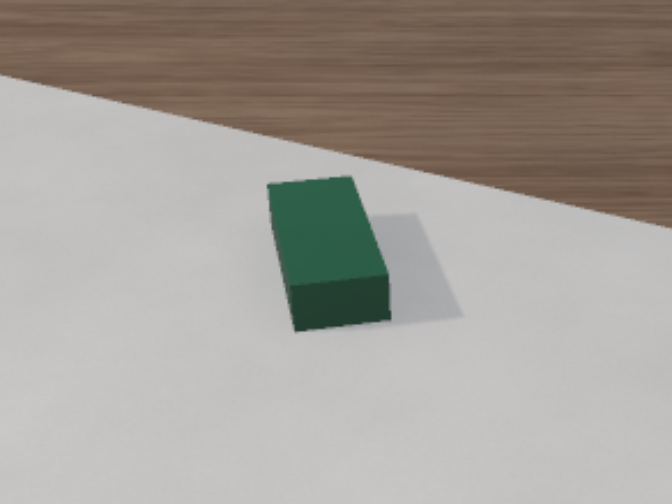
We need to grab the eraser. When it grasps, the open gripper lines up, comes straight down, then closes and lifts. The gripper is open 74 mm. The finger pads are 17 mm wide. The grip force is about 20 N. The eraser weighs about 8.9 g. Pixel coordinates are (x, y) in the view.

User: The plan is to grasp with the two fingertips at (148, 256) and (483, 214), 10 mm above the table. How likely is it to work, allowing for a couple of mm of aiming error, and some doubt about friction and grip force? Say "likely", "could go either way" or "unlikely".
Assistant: could go either way
